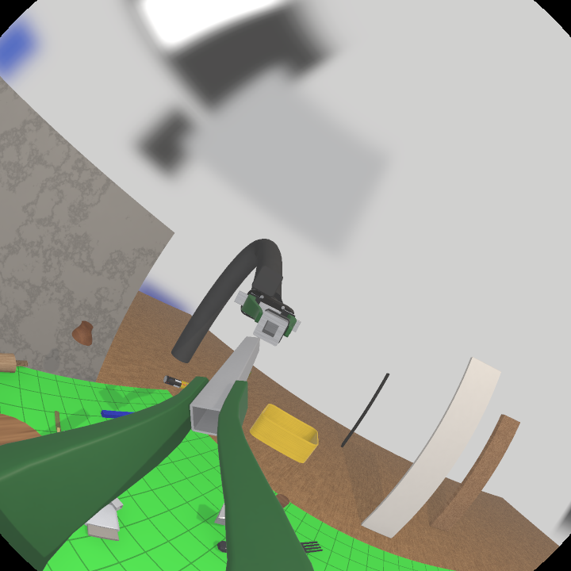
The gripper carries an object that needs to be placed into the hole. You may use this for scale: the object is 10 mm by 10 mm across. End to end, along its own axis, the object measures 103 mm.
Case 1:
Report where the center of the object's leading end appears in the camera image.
(252, 343)
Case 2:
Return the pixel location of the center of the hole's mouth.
(270, 328)
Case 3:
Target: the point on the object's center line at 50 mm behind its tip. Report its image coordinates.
(239, 366)
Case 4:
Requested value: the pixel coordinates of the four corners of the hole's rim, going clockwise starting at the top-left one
(267, 320), (279, 326), (273, 337), (261, 331)
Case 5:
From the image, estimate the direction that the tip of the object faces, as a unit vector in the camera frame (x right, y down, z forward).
[0.00, 0.02, 1.00]
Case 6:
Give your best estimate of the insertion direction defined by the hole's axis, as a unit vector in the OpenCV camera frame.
[0.03, 0.07, 1.00]
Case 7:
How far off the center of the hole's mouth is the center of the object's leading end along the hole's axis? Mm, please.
Unclear when looking along the axis: probably 34 to 56 mm. A side view would settle it.
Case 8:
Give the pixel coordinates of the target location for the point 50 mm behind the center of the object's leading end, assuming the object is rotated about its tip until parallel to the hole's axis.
(236, 361)
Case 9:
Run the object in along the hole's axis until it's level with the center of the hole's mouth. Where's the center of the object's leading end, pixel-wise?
(260, 335)
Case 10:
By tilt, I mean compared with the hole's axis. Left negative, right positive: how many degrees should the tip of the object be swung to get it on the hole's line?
2°
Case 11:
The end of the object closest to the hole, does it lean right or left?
It leans left.
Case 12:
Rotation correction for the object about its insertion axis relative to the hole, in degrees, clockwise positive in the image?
+23
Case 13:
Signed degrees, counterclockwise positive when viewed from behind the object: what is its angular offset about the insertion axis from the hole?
+23
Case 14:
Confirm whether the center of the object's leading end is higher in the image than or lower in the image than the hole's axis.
lower
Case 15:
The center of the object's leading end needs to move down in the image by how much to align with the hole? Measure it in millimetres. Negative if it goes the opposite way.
-6.2
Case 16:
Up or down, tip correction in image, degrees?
Down 3°
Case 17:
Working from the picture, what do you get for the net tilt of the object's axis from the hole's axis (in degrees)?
4°
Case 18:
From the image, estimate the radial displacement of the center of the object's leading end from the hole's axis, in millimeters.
10.6 mm
